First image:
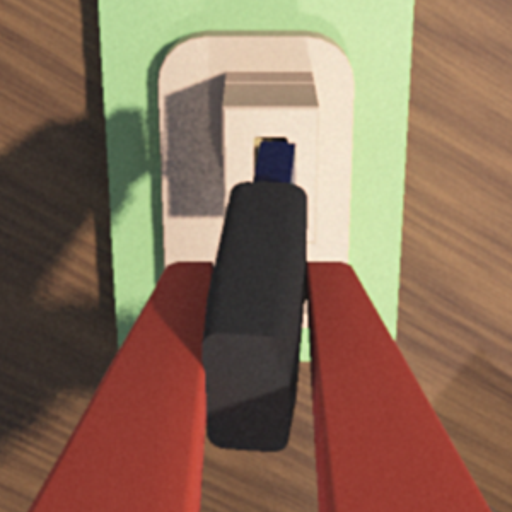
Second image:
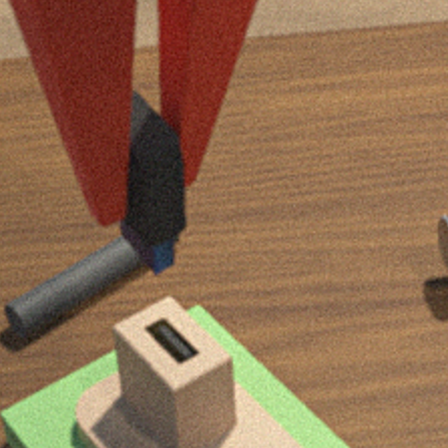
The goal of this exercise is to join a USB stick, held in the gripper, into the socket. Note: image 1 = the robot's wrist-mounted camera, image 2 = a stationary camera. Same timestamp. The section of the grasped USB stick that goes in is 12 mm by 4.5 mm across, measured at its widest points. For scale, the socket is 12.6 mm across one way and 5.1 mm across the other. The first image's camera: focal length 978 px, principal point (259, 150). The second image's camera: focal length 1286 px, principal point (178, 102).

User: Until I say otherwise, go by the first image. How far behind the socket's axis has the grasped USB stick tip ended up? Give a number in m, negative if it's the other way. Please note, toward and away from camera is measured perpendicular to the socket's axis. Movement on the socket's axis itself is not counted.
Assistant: -0.0067

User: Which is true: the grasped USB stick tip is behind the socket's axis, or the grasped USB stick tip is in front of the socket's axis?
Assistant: In front

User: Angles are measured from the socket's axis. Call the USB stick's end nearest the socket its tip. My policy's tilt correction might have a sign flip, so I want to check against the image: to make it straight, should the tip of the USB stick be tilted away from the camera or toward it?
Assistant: The tip should be tilted away from the camera.

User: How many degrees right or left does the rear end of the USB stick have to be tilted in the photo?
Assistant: 6° right.

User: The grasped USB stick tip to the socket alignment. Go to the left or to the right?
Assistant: Left

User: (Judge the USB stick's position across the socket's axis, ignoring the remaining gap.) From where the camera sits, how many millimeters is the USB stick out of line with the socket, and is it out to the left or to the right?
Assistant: 0.9 mm, to the right
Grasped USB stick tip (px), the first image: (277, 181)
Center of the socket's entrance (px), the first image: (270, 177)
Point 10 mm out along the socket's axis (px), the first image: (271, 204)
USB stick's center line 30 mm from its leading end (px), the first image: (253, 349)
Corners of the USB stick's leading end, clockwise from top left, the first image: (259, 139), (296, 141), (295, 221), (260, 219)
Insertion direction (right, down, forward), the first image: [0.00, -0.34, 0.94]
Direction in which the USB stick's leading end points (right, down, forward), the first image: [0.10, -0.53, 0.84]
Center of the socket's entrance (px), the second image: (171, 340)
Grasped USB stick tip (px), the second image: (147, 249)
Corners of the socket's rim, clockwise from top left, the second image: (142, 328), (163, 316), (201, 353), (179, 365)
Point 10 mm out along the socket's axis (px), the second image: (167, 302)
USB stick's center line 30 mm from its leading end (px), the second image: (139, 147)
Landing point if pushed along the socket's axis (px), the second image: (154, 319)
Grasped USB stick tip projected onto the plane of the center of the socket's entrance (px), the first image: (275, 133)

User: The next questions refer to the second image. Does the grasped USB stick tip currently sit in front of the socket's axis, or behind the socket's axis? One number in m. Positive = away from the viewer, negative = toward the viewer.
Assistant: 0.0062

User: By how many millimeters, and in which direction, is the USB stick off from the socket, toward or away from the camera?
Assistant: 6.2 mm away from the camera
